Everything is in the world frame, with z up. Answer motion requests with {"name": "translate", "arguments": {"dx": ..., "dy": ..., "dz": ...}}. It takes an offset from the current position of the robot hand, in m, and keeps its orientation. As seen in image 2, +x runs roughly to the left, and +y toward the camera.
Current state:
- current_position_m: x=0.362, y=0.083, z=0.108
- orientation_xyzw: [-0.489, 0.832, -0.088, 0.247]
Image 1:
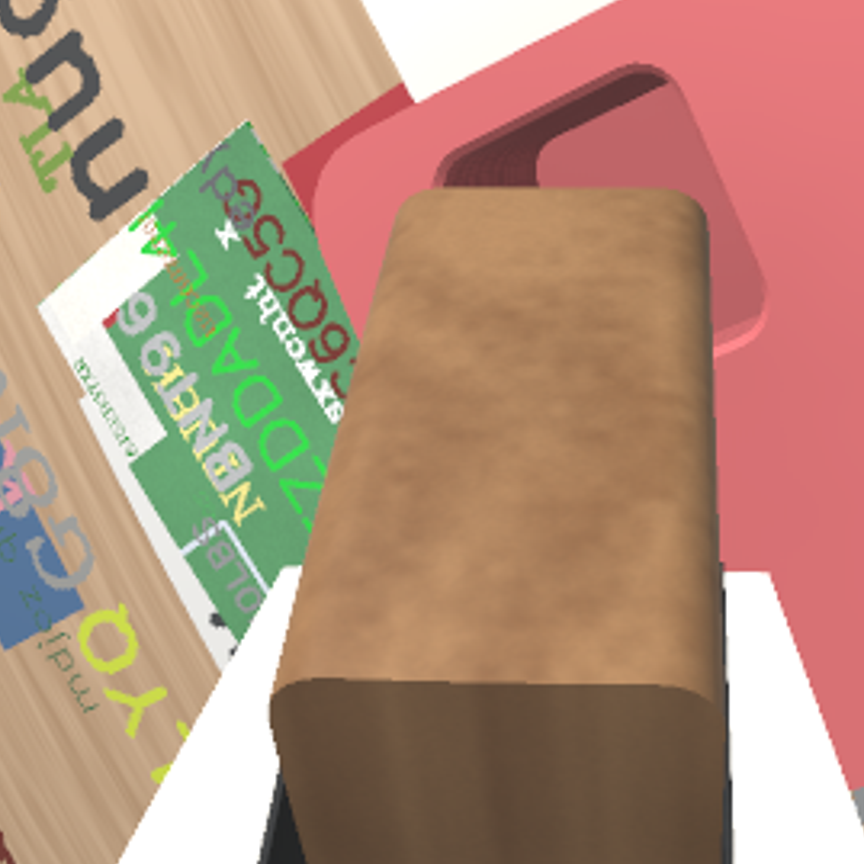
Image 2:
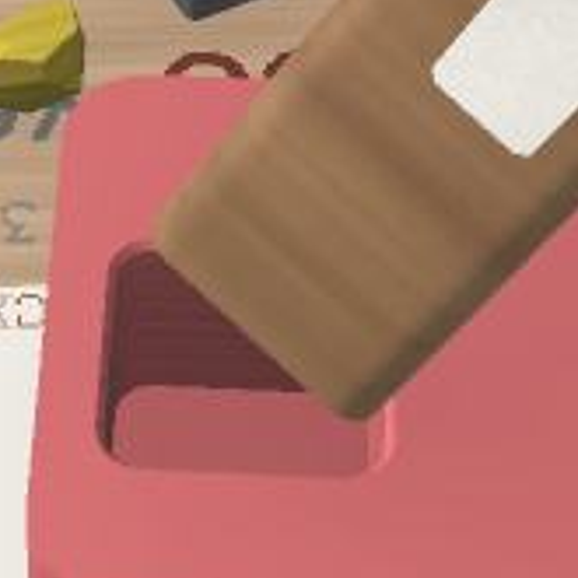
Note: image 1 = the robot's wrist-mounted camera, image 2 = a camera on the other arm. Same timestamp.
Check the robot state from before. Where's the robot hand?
x=0.362, y=0.083, z=0.108

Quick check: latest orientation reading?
[-0.489, 0.832, -0.088, 0.247]

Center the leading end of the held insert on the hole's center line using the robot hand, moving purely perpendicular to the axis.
{"name": "translate", "arguments": {"dx": 0.006, "dy": -0.001, "dz": 0.000}}

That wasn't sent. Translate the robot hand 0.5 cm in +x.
{"name": "translate", "arguments": {"dx": 0.005, "dy": 0.000, "dz": 0.000}}
